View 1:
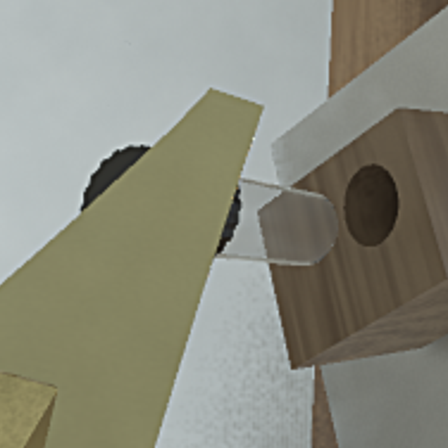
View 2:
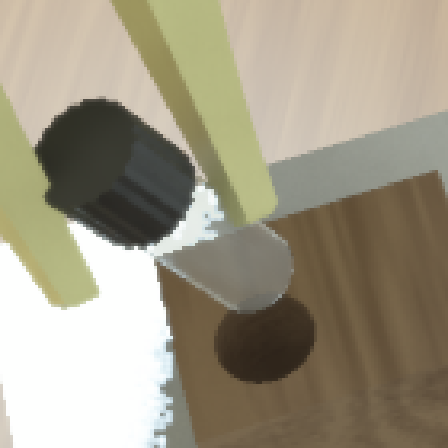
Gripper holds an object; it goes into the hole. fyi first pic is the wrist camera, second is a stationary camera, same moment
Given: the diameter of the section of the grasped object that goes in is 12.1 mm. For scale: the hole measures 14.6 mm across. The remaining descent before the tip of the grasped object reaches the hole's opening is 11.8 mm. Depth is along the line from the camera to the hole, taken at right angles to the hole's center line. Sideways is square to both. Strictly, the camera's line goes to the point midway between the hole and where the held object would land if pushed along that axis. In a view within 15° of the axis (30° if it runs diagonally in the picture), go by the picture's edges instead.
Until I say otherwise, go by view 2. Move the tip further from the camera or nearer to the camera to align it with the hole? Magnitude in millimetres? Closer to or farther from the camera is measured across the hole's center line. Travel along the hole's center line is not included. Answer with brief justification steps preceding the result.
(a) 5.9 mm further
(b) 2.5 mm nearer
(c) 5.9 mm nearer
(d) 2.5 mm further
View 2: tip at [258, 274], hole at [265, 337]
View 1: tip at [310, 229], hole at [370, 205]
Let g be the gap along the axis, d the offset away from view 2's camera, and s the offset to the right in view 2
s ≈ 3.2 mm
In view 2 it looks 8.2 mm out along the axis: 0.52 g + 0.86 d - 0.01 s = 8.2
In view 1 it looks 9.7 mm out along the axis: 0.76 g - 0.37 d + 0.53 s = 9.7
Solving: g = 11.7 mm, d = 2.5 mm
So: b
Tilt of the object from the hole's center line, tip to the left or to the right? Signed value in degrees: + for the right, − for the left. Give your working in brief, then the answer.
Tip at [258, 274]
30 mm back along its center line: [130, 185]
If it were straight, that would be at [199, 159]
The difference has a component of 73.4 px to the left
At about 8.12 px/mm, that's 73.4 / 8.12 = 9.0 mm
Its back end leans asin(9.0 / 30) = 17° that way, so its tip points to the right
So: 17
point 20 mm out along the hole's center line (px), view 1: [273, 205]
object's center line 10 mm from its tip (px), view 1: [272, 223]
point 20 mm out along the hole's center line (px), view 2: [228, 270]
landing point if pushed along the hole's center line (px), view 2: [278, 314]
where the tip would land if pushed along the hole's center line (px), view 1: [365, 227]
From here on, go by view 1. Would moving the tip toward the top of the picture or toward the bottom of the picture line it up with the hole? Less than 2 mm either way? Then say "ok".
up
